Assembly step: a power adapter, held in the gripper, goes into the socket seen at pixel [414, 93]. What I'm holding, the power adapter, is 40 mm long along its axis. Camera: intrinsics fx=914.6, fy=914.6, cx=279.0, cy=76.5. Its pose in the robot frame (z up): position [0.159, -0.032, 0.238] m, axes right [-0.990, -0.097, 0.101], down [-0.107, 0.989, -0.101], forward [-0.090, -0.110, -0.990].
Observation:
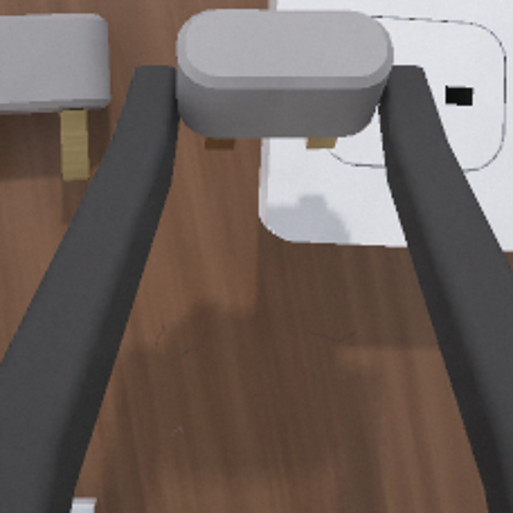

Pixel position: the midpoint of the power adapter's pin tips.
[269, 142]
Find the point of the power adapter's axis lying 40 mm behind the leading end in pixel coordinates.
[286, 44]
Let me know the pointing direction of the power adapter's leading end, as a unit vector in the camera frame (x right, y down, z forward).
[-0.09, 0.51, 0.86]
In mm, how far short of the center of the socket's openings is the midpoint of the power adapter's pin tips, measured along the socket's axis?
Can't tell exactly when looking along the axis: roughly 0 to 21 mm. A side view would help.
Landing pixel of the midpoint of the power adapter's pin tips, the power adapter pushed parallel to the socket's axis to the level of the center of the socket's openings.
[264, 143]
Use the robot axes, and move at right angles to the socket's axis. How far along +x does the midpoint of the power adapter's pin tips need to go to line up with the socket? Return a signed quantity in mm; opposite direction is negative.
-34.5
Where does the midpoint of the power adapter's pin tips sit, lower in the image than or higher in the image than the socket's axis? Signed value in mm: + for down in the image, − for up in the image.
+12.2
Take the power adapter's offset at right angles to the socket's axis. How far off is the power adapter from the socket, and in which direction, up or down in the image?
12.2 mm down
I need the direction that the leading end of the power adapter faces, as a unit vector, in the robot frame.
[-0.04, 0.42, -0.91]
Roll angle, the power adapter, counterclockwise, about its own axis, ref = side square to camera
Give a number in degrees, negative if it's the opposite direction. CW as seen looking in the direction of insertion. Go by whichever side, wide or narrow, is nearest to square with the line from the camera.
+12
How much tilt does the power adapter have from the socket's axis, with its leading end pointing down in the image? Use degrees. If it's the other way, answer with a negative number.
+25
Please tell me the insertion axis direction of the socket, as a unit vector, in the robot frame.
[0.00, 0.00, -1.00]
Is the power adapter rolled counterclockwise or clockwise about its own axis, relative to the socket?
counterclockwise
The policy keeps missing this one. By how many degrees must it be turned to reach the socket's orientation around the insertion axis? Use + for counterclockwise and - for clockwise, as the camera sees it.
-4°
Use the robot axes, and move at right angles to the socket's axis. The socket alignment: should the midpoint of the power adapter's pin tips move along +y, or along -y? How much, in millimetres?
-y, 15.6 mm
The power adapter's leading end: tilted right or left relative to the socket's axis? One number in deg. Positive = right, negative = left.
0
